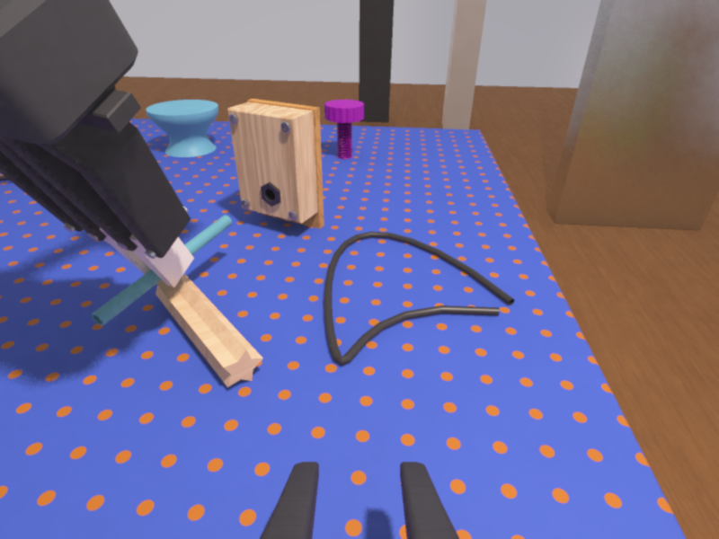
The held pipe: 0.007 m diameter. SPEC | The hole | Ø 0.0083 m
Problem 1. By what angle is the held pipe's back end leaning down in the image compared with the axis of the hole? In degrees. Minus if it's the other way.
6

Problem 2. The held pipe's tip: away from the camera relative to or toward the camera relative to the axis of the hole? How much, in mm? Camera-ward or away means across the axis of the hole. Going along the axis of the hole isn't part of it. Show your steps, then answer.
Tip at (227, 220), hole at (269, 195)
Gap along the axis ≈ 41.8 mm
Pushed straight in, it lands at (269, 196)
Its miss has a component of 0.6 px away from the camera
Scale that way ≈ 1.07 px/mm
Offset = 0.6 / 1.07 = 0.6 mm
=> 0.6 mm away

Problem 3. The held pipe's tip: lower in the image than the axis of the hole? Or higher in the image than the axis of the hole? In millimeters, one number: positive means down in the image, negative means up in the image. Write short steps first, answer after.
Tip at (227, 220), hole at (269, 195)
Gap along the axis ≈ 41.8 mm
Pushed straight in, it lands at (269, 196)
Its miss has a component of 0.9 px down in the image
Scale that way ≈ 1.54 px/mm
Offset = 0.9 / 1.54 = 0.6 mm
=> 0.6
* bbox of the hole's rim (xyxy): [264, 189, 274, 200]
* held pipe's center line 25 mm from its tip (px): (199, 241)
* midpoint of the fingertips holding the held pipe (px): (171, 268)
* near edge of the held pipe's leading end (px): (230, 218)
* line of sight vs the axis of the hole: 44 degrees
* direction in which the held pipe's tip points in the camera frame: [0.40, -0.55, 0.73]
